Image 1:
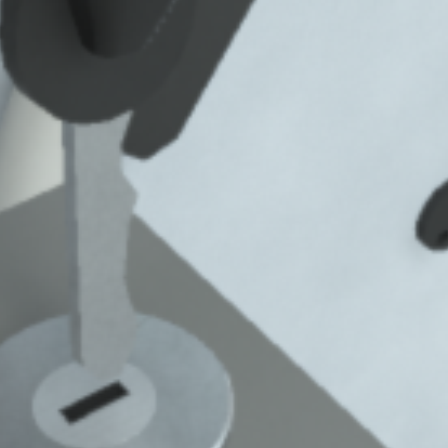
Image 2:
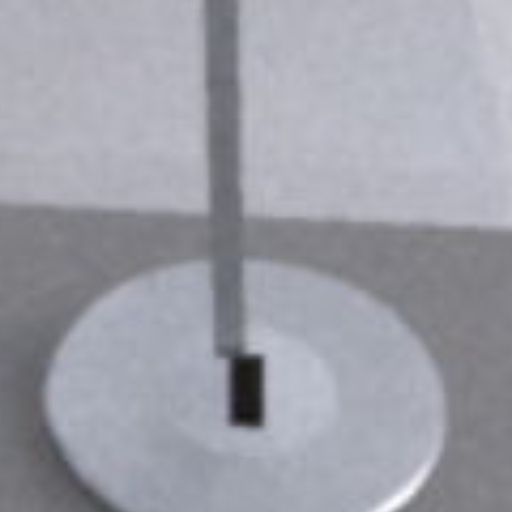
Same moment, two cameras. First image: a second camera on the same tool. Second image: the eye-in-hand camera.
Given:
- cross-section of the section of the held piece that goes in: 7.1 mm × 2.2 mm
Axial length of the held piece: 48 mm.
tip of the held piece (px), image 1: (106, 373)
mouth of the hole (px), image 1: (94, 402)
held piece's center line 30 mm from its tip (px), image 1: (100, 109)
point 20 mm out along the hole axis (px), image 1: (77, 256)
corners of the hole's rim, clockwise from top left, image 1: (57, 410), (117, 380), (130, 394), (70, 425)
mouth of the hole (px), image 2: (246, 390)
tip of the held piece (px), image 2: (229, 348)
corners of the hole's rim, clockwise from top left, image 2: (229, 353), (263, 354), (264, 429), (228, 427)
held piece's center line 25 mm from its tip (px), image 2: (221, 35)
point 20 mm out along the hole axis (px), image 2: (270, 172)
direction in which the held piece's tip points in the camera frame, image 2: [0.04, 0.74, 0.67]
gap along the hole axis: 1.7 mm
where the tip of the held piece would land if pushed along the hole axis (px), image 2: (228, 365)
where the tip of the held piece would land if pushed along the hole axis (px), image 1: (107, 384)

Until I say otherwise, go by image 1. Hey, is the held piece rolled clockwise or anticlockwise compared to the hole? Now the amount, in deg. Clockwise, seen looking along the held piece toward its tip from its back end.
anticlockwise, 1°

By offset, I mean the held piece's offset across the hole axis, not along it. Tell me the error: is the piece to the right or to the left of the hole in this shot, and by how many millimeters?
To the right, 1.6 millimeters

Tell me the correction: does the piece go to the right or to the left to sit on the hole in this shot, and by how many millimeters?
To the left, 1.6 millimeters

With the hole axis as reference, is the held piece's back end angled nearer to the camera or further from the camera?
further

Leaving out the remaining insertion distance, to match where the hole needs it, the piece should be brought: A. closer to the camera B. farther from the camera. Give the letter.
A

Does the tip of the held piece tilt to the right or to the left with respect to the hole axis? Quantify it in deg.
left, 4°

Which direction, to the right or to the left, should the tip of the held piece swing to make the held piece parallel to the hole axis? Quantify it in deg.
right, 4°

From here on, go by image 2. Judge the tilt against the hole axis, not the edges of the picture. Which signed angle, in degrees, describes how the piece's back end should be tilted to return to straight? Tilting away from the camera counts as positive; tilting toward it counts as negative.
-7°
